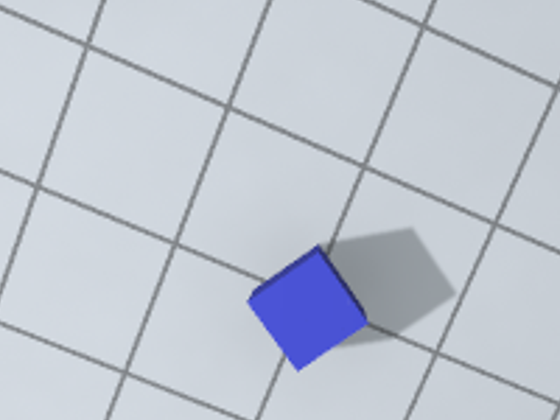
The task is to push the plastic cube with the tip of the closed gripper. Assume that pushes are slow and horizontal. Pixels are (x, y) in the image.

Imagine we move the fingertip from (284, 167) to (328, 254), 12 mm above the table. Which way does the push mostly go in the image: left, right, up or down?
down

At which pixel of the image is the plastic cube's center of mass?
(308, 305)

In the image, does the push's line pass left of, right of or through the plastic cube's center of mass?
Right of it

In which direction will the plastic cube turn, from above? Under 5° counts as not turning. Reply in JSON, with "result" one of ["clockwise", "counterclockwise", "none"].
{"result": "clockwise"}
